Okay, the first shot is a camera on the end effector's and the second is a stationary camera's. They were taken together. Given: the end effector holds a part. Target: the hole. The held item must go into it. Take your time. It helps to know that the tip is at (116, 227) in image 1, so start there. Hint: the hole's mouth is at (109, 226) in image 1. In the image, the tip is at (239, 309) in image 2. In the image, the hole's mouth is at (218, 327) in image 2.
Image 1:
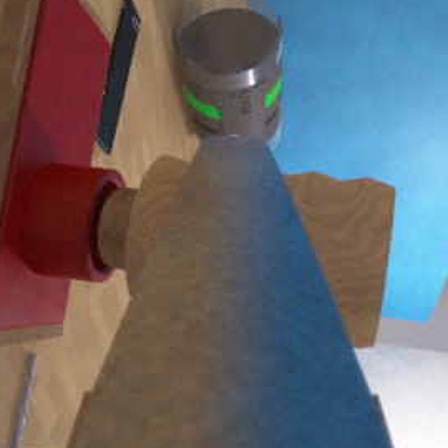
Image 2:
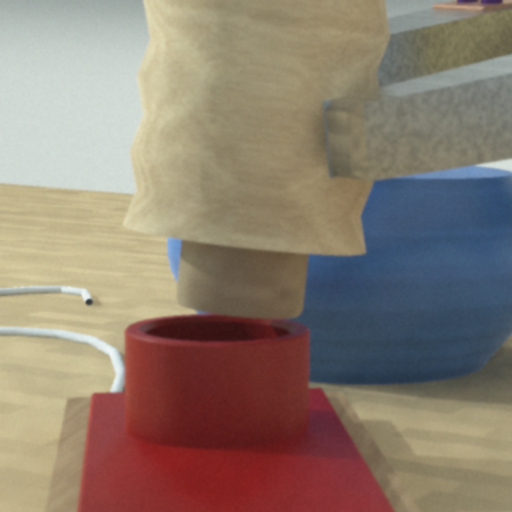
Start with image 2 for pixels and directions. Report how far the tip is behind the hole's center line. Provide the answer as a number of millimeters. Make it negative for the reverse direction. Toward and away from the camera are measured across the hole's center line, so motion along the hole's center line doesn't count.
+1

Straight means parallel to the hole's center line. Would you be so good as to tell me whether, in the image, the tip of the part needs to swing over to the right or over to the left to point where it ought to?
It needs to swing 6° over to the right.

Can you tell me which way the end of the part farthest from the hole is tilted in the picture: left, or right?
Right

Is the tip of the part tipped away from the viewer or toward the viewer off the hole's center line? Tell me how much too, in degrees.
Toward, 2°

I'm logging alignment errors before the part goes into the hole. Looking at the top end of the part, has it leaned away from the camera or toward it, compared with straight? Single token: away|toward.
away

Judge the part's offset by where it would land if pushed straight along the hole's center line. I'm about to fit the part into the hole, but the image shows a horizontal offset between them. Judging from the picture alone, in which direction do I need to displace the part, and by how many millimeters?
Left, 4 mm.

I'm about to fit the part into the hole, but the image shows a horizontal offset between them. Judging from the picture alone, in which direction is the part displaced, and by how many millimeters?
Right, 4 mm.
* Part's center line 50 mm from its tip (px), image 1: (292, 253)
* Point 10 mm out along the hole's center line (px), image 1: (142, 230)
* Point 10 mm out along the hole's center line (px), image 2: (218, 274)
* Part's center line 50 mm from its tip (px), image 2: (267, 37)
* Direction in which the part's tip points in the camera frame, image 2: [-0.13, 0.99, 0.11]
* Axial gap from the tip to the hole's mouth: 3 mm
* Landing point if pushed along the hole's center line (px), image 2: (239, 327)
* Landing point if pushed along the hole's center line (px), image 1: (105, 225)
